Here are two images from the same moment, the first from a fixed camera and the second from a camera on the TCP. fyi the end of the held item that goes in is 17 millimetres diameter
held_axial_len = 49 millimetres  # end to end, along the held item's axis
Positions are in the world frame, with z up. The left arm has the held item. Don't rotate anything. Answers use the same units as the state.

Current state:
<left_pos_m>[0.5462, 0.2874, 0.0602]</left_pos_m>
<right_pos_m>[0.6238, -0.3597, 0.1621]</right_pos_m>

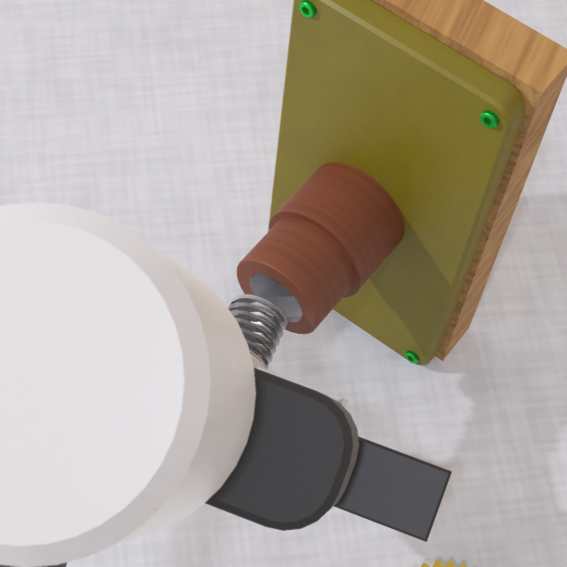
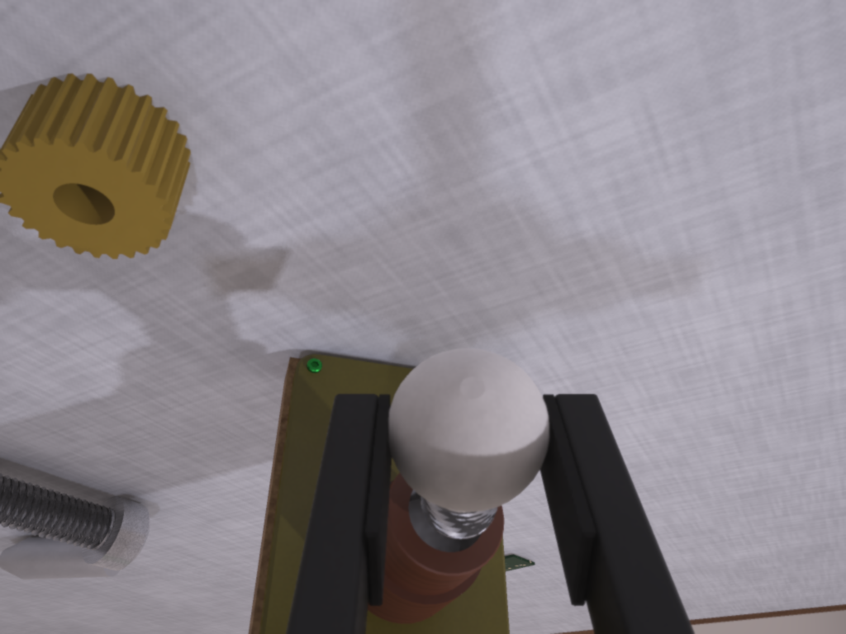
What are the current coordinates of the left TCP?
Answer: [0.5462, 0.2874, 0.0602]
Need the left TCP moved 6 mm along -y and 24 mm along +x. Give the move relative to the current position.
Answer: [0.0240, -0.0060, 0.0000]
